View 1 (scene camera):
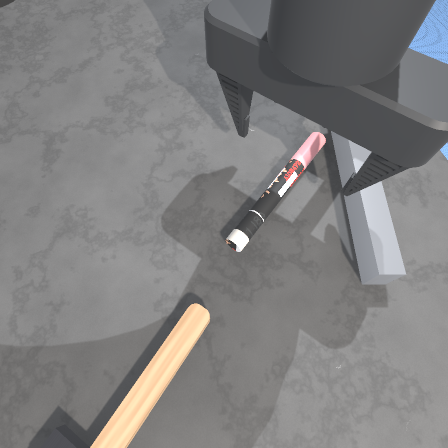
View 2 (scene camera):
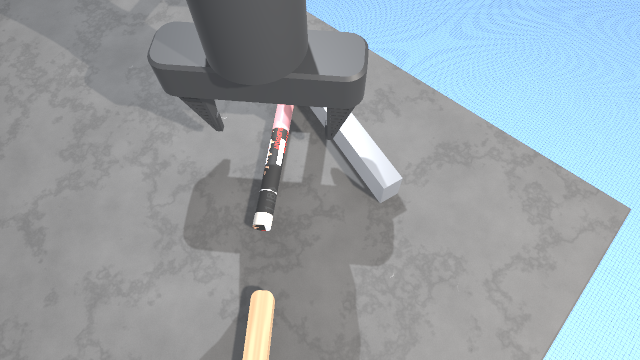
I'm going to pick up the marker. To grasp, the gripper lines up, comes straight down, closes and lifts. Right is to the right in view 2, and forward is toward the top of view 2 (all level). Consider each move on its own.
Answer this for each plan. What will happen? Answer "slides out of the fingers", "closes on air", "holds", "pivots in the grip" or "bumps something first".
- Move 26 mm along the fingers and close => holds
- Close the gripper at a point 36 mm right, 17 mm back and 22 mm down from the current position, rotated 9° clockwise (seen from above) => bumps something first
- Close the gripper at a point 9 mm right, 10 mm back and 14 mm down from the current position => closes on air
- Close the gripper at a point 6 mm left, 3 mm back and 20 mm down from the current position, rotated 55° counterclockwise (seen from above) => slides out of the fingers
